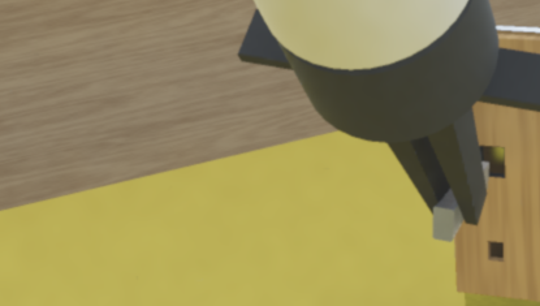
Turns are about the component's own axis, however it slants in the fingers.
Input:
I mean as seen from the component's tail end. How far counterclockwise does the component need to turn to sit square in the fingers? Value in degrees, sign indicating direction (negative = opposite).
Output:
0
